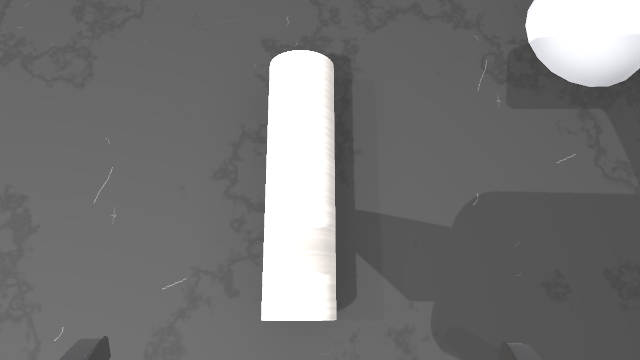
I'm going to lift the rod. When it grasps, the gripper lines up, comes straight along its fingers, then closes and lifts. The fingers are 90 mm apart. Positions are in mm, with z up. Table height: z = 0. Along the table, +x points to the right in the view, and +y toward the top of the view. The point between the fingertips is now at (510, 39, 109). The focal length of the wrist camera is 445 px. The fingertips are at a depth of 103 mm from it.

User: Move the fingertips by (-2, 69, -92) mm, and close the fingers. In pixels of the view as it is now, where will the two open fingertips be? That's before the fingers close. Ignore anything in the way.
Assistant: (207, 173) and (398, 177)

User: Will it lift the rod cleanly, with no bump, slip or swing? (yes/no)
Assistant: yes
